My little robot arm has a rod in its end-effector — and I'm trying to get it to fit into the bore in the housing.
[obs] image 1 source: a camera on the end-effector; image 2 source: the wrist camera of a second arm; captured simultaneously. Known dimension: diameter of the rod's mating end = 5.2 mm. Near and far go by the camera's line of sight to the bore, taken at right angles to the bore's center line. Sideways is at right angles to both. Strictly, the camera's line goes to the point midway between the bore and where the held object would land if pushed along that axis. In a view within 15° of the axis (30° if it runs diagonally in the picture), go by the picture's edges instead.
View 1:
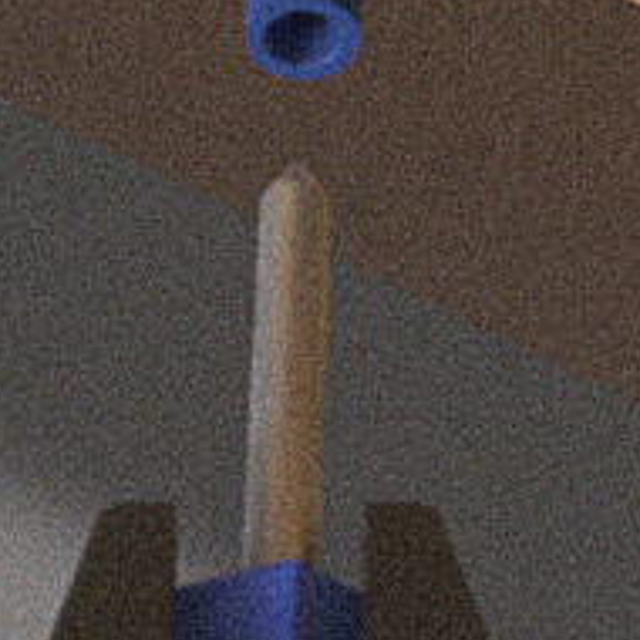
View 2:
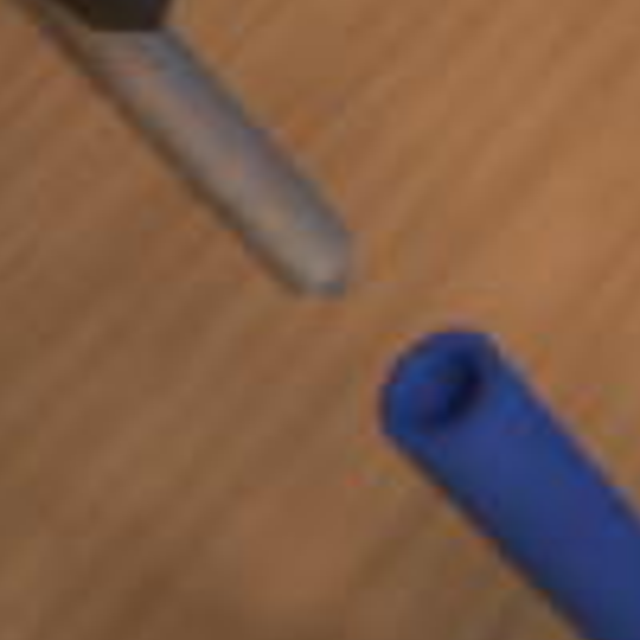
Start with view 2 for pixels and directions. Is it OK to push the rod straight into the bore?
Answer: Yes. It's lined up and straight, so push it straight in.
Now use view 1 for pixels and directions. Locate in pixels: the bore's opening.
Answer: (302, 40)
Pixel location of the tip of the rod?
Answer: (297, 168)
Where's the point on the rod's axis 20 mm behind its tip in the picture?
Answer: (287, 408)
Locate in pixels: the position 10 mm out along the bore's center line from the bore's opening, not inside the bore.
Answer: (298, 148)
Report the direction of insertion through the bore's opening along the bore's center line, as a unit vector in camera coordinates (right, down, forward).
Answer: [0.04, -0.95, 0.31]
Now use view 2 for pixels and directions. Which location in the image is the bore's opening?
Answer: (437, 388)
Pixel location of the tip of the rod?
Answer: (340, 286)
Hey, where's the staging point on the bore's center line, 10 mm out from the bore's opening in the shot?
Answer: (357, 300)
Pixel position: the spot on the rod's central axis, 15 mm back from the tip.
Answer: (199, 131)
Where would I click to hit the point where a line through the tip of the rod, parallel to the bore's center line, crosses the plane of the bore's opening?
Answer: (436, 390)
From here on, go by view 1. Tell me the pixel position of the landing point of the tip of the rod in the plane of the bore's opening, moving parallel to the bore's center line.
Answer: (302, 38)
